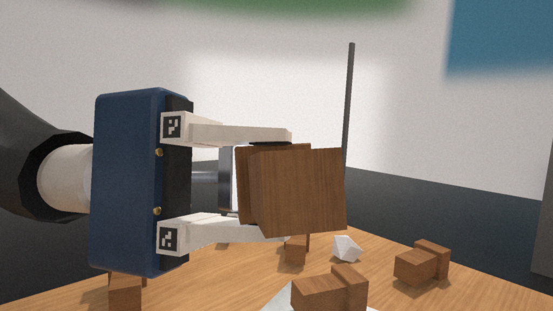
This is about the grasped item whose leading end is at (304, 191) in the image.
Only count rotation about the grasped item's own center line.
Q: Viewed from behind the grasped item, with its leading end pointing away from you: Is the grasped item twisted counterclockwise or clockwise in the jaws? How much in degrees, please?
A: 4° clockwise
